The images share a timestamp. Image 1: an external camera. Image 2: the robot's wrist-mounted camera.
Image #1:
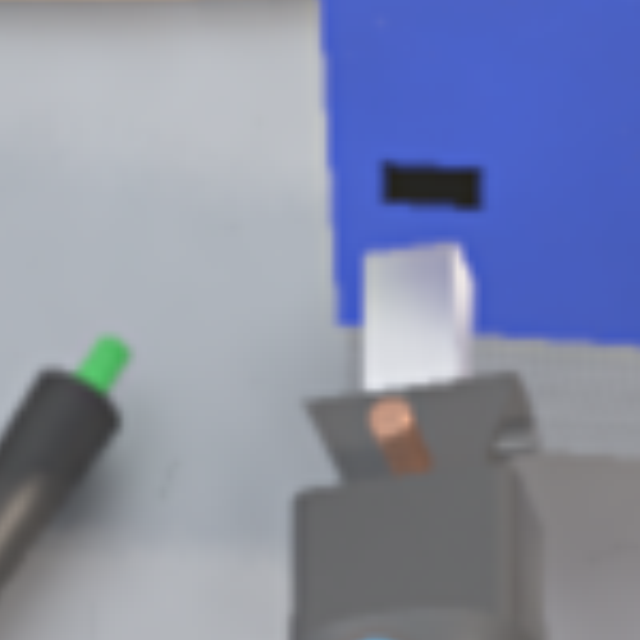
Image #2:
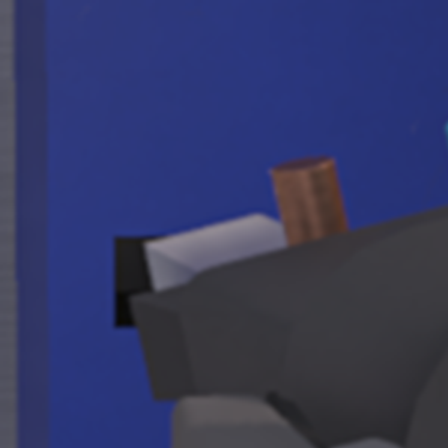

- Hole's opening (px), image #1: (431, 186)
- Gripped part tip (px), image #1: (417, 264)
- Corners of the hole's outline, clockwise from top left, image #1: (379, 160), (481, 167), (482, 211), (381, 204)
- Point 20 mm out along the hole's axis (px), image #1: (414, 322)
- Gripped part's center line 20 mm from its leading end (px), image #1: (418, 406)
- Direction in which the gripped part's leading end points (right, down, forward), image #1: [-0.03, -0.75, 0.67]
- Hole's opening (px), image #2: (176, 281)
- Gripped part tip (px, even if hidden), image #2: (208, 268)
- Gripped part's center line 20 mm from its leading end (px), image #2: (291, 311)
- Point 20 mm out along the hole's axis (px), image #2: (224, 322)
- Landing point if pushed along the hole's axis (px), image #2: (175, 243)
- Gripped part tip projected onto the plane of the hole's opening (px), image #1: (430, 168)
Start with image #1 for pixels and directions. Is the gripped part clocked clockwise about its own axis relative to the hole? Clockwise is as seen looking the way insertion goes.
No
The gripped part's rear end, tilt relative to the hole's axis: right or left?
Right
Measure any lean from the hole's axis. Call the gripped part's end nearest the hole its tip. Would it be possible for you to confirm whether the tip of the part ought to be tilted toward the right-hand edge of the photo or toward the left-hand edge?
It ought to be tilted toward the right-hand edge.
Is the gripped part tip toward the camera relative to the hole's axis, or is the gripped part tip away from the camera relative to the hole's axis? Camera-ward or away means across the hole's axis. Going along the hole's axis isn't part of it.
Toward
